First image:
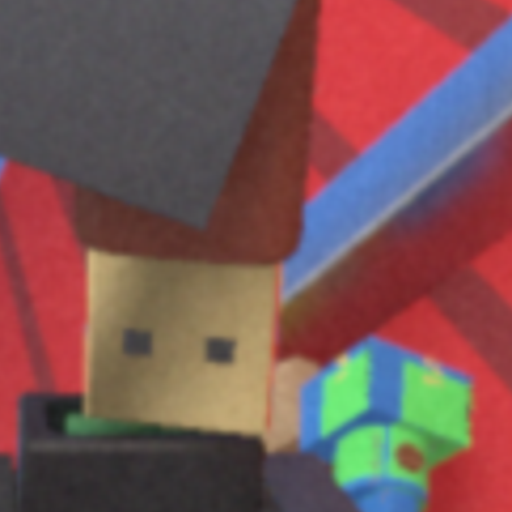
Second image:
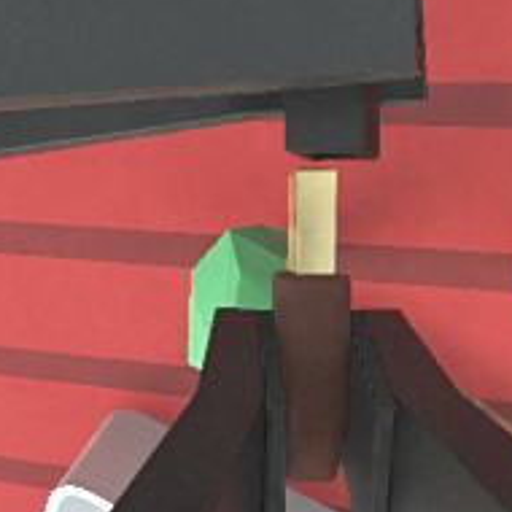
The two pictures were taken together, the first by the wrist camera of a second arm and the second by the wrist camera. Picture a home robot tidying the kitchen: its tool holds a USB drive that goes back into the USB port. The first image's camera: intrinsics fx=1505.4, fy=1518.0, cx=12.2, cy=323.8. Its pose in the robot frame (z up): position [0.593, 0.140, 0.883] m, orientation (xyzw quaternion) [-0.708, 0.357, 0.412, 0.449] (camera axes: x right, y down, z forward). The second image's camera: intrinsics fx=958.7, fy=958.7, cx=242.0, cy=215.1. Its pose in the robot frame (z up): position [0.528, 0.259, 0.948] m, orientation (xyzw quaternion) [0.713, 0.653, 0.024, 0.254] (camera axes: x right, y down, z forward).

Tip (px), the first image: (179, 414)
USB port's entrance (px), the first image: (138, 416)
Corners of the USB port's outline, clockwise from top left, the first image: (43, 399), (224, 400), (237, 433), (47, 432)
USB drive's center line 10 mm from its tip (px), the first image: (186, 271)
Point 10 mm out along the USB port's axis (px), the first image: (145, 277)
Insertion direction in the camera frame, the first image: [-0.02, 0.93, 0.36]
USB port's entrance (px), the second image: (334, 157)
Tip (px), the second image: (311, 171)
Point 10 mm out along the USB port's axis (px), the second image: (334, 243)
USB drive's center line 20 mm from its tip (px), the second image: (309, 340)
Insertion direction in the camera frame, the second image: [0.00, -1.00, 0.00]
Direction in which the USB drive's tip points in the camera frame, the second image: [0.01, -1.00, 0.01]
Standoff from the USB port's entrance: 2 mm
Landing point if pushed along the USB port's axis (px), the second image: (311, 158)
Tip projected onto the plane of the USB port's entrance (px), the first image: (178, 435)
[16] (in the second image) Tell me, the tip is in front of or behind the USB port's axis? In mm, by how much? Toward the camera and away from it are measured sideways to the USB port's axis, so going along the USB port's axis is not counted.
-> Behind, 3 mm
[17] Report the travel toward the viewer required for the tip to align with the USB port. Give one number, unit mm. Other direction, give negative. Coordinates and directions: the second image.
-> 3
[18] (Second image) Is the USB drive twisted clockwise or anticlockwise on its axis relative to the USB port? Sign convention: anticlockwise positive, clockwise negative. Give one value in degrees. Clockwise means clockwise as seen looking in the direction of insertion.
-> -15
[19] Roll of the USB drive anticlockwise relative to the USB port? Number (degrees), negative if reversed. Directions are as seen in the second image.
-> -15
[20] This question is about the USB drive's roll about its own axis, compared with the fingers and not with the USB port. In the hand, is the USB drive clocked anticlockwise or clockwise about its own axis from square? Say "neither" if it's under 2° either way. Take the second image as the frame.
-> neither
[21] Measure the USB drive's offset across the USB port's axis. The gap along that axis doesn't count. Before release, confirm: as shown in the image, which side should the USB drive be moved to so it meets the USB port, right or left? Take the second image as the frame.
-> Right
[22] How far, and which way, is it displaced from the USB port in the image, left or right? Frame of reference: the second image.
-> 3 mm left
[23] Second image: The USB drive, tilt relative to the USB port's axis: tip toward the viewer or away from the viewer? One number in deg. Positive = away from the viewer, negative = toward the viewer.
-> 1
